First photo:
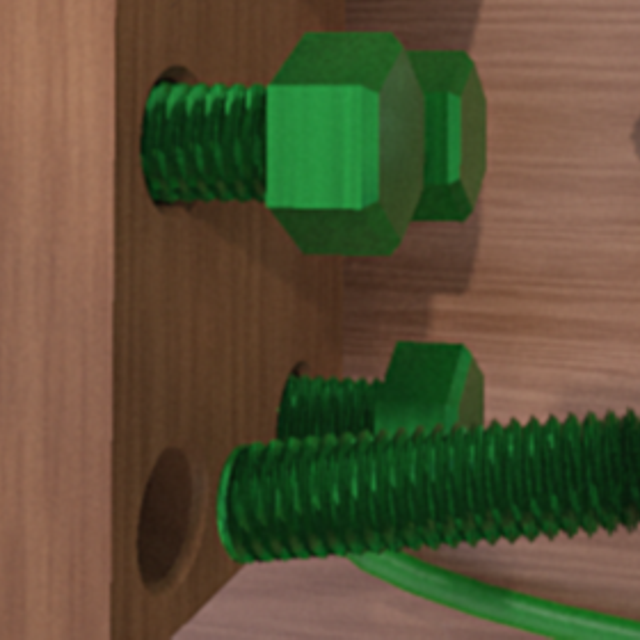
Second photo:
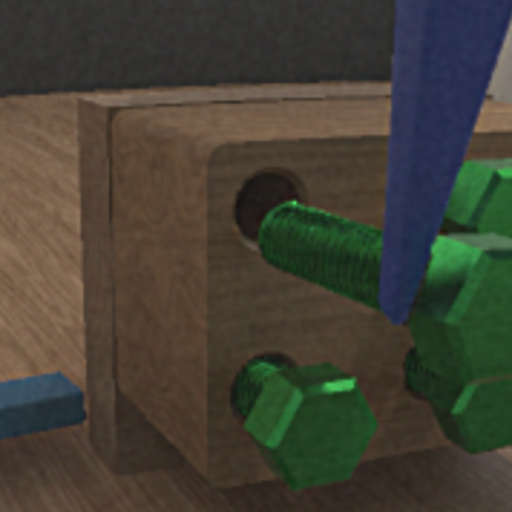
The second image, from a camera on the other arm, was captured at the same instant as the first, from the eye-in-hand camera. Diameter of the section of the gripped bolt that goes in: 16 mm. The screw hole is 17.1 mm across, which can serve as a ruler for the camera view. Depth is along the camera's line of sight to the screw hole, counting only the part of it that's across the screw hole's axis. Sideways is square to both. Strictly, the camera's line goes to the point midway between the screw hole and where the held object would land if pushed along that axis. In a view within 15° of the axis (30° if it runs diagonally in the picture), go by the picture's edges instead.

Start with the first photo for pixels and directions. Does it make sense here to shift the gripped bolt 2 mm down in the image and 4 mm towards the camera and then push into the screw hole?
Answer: Not yet. Swing the gripped bolt's tail end 7° down in the image and 3° away from the camera, pivoting on its tip. Then make that move, and slide it straight in.
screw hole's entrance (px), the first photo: (174, 514)
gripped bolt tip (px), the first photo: (240, 503)
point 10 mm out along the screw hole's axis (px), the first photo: (247, 518)
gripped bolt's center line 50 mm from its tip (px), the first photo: (607, 471)
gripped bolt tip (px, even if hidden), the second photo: (285, 235)
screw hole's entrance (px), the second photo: (270, 209)
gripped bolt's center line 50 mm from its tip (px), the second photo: (432, 289)
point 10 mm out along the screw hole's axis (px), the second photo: (290, 218)
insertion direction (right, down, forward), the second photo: [-0.39, -0.35, 0.86]
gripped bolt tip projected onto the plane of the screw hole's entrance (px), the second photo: (271, 228)
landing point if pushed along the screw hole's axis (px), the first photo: (190, 500)

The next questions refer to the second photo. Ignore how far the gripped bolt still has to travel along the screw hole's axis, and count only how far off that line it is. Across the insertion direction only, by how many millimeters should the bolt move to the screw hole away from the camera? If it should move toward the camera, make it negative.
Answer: -2 mm

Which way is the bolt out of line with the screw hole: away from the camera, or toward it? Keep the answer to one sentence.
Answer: It is out of line away from the camera.
